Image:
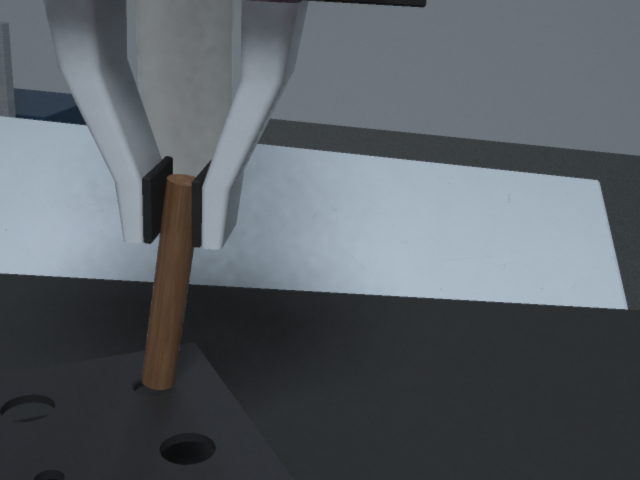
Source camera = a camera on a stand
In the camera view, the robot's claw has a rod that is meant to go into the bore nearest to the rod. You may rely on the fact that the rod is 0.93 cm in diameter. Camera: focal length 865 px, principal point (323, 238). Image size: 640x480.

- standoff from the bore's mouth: 1 mm
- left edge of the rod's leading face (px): (141, 380)
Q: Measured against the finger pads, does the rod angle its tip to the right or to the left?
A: left
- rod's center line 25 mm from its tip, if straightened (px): (156, 300)
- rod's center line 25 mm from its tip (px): (168, 301)
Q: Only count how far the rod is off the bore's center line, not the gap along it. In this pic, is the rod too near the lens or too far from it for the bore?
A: Too far
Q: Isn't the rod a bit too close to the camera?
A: No
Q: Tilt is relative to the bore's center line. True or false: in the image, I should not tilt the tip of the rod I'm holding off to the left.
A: True
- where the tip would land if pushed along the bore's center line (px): (158, 383)
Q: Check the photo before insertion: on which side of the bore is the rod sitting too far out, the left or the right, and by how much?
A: The right, 2 mm
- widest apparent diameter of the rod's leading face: 33 px
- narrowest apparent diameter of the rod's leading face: 17 px
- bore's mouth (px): (151, 385)
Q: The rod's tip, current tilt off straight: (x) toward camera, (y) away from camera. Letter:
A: y
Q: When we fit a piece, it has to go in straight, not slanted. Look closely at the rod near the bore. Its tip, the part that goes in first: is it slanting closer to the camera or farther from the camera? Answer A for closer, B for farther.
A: B
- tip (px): (158, 381)
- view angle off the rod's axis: 59°
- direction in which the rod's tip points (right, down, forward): [-0.18, 0.92, 0.34]
